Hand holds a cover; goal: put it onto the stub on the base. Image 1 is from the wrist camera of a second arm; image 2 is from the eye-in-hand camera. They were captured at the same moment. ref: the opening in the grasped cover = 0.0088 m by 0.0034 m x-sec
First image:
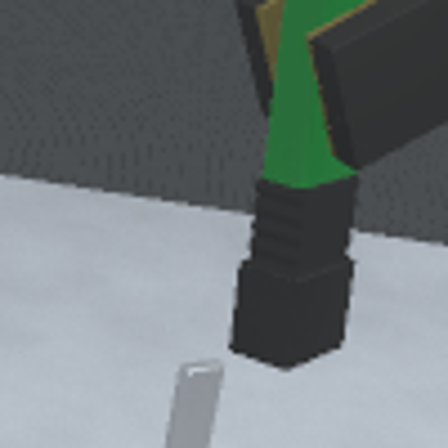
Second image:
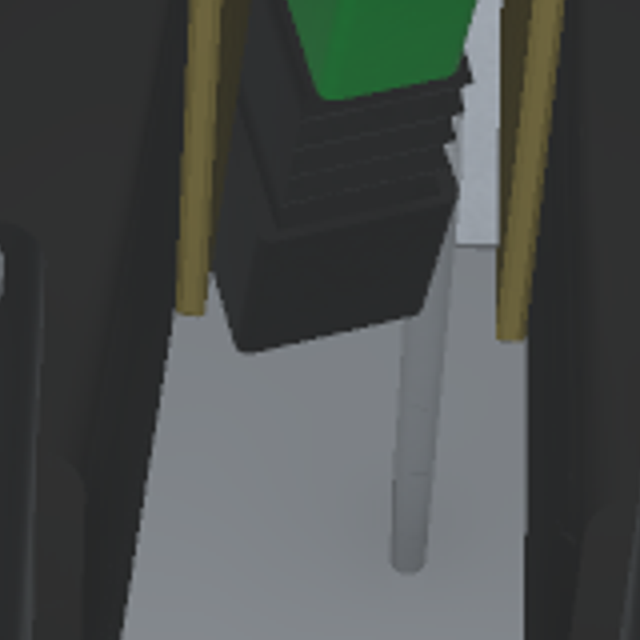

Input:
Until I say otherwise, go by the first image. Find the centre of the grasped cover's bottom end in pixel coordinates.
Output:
(286, 349)
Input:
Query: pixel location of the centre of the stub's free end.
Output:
(202, 364)
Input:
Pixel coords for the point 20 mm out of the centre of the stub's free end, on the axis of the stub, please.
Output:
(225, 246)
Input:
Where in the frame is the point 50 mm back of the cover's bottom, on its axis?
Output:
(330, 24)
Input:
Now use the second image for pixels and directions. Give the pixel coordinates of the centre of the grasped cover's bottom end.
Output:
(292, 207)
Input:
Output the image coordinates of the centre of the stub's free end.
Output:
(440, 122)
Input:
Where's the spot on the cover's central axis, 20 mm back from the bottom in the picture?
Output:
(330, 32)
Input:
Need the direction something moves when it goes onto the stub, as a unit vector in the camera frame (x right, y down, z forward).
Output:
[-0.03, 0.56, 0.83]
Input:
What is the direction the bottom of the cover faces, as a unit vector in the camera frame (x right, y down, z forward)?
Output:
[-0.13, 0.56, 0.82]
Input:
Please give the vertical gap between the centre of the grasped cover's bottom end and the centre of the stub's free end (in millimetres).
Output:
5.6 mm
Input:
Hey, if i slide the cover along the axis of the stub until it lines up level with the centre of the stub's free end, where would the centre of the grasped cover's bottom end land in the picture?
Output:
(292, 251)
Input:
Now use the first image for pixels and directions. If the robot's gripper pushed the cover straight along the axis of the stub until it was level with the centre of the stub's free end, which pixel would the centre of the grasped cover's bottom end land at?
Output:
(279, 381)
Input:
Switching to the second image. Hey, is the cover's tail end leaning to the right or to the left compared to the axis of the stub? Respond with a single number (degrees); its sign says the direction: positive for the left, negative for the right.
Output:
-6
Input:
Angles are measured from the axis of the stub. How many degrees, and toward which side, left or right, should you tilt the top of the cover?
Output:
6 degrees, left
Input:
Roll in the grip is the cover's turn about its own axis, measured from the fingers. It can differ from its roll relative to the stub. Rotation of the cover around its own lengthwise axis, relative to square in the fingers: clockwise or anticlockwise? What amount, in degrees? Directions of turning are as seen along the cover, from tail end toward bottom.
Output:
Anticlockwise, 21°
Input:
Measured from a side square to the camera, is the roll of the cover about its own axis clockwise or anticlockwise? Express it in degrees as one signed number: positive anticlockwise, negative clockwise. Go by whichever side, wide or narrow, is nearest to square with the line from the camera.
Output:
27
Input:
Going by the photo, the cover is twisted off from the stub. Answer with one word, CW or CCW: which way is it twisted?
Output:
CCW
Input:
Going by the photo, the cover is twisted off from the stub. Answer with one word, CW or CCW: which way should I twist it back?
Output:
CW
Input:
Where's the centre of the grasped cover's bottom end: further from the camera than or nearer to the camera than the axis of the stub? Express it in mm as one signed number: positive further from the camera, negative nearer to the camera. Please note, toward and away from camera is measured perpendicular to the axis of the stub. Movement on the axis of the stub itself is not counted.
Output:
-8.9
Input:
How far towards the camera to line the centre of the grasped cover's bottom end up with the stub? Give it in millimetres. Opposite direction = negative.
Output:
-8.9
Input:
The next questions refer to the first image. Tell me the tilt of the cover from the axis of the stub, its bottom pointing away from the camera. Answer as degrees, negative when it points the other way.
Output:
-4
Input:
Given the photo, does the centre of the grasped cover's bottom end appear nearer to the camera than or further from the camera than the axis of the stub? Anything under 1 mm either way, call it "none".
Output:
none
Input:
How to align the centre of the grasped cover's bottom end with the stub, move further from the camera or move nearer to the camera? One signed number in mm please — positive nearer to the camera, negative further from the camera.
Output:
-0.7
